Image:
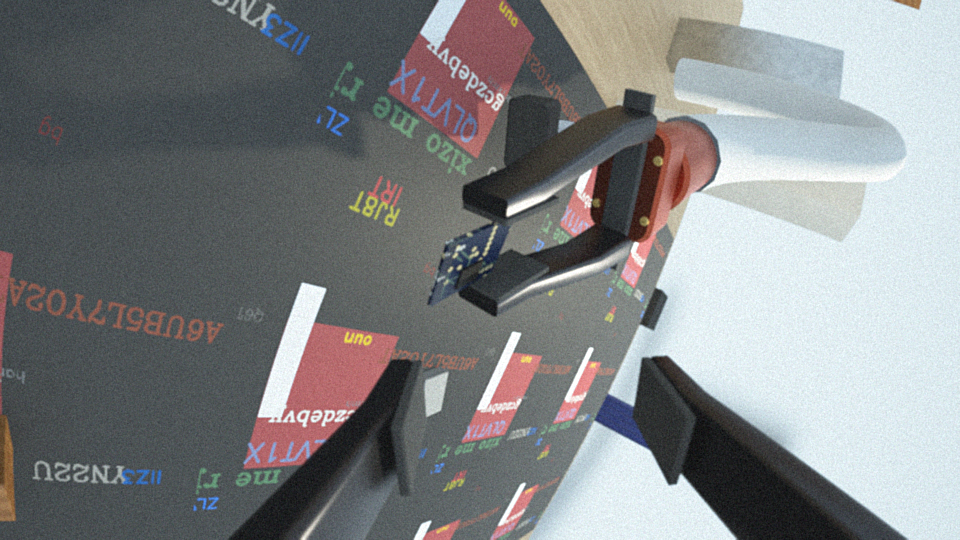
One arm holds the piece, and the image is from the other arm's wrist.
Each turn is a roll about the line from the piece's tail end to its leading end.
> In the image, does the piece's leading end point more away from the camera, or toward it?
Toward
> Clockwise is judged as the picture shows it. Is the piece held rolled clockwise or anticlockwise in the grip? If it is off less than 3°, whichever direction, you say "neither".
Clockwise
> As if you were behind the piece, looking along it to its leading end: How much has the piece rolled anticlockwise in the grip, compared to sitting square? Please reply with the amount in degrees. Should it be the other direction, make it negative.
18
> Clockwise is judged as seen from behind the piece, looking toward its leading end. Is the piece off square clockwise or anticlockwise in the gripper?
Anticlockwise
